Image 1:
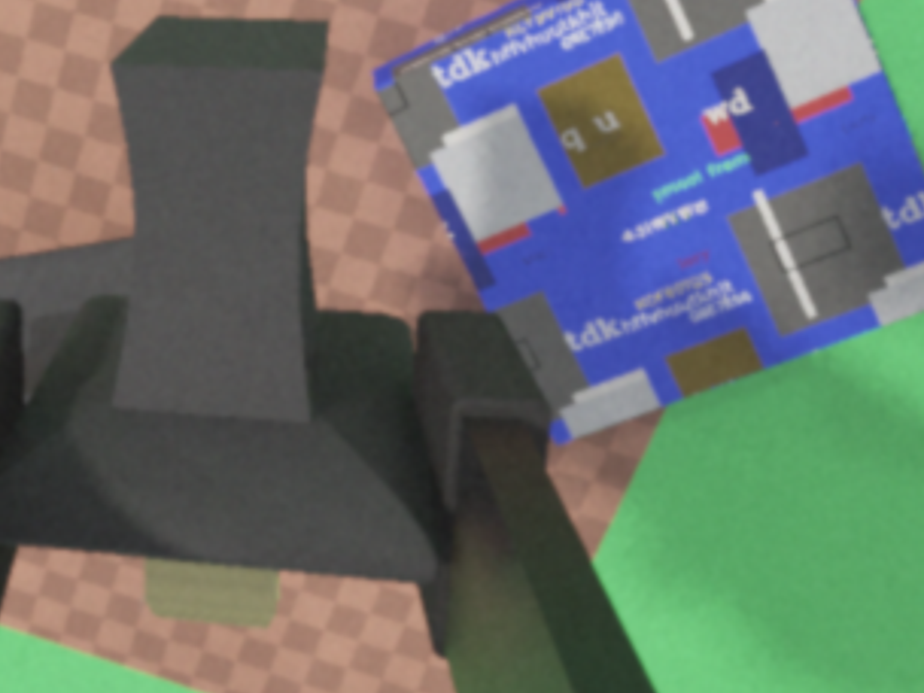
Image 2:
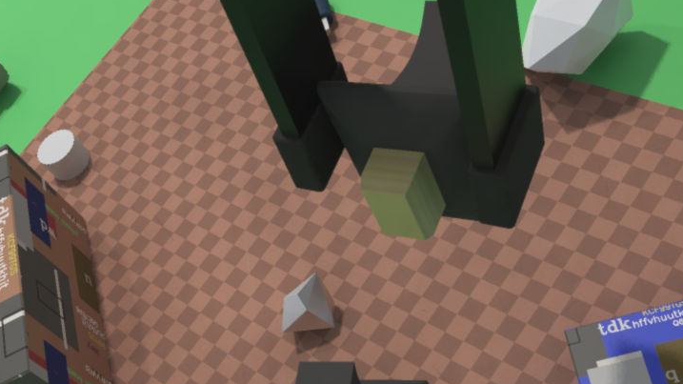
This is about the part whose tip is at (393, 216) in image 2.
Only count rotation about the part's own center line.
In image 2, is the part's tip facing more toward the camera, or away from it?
toward
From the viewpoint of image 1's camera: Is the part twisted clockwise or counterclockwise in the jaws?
clockwise
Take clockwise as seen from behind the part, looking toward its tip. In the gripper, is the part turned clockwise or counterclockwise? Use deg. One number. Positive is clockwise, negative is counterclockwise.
+6
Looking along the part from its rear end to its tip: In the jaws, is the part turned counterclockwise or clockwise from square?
clockwise
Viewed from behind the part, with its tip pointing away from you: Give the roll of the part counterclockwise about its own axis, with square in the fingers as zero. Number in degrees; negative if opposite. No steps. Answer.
-6
